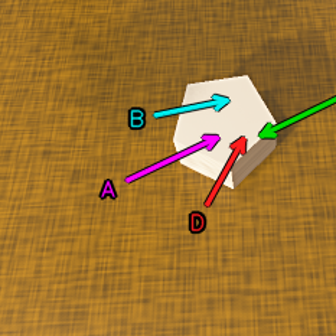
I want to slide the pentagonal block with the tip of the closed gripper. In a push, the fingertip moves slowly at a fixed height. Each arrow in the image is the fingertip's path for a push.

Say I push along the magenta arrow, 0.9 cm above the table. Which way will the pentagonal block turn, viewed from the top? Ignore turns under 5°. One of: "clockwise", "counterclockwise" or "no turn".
no turn
